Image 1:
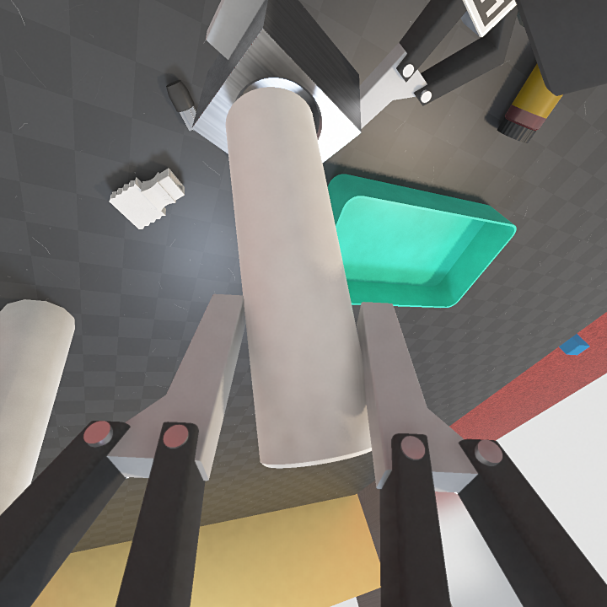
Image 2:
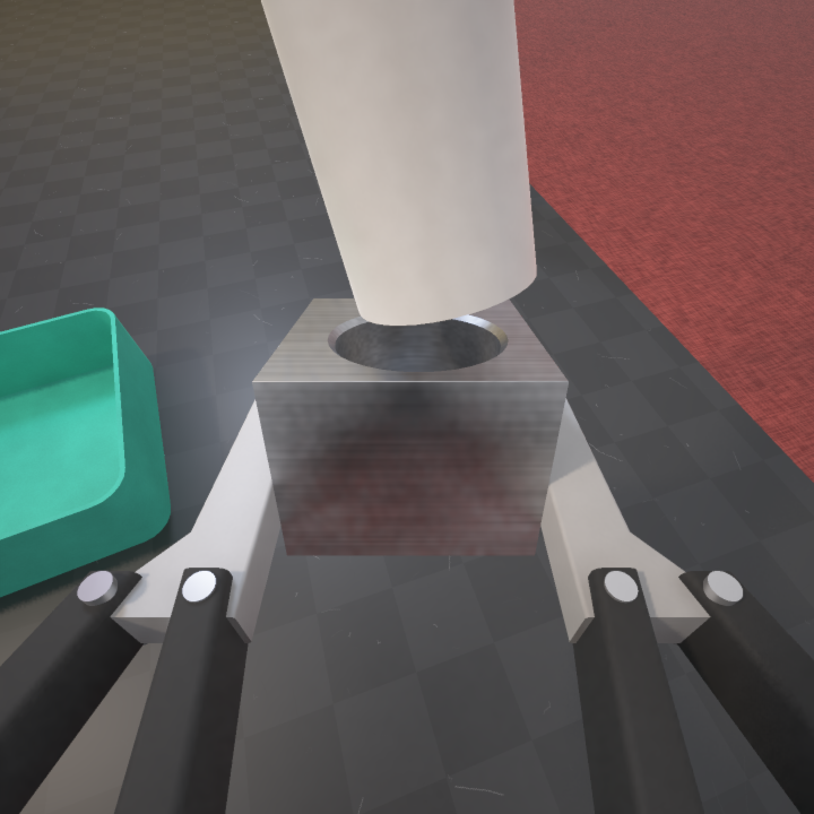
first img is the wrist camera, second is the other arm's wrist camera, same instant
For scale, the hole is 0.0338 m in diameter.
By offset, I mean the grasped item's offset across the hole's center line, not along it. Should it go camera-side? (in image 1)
No.
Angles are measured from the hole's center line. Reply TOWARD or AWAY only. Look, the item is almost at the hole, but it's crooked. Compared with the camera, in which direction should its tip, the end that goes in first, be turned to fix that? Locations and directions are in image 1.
AWAY
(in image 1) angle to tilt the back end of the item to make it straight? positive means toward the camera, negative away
+5.1°
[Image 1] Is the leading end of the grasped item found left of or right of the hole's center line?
Left
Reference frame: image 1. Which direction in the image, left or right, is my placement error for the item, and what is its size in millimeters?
Left, 3 mm
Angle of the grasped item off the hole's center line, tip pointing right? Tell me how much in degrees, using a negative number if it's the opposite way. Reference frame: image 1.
-12.7
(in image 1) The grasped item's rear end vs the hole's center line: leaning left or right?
Right
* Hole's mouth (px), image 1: (278, 123)
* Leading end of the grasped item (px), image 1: (270, 128)
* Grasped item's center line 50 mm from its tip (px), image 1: (288, 245)
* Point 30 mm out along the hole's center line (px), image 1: (271, 177)
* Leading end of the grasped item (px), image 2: (444, 287)
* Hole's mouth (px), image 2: (417, 335)
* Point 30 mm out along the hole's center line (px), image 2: (418, 166)
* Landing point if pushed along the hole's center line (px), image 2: (442, 339)
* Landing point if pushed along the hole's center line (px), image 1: (272, 110)
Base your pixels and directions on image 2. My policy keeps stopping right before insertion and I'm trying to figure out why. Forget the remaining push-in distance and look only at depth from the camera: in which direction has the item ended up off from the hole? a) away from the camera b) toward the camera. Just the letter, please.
b
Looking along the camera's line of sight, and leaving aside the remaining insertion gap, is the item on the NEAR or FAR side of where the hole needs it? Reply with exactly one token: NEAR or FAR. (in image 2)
NEAR
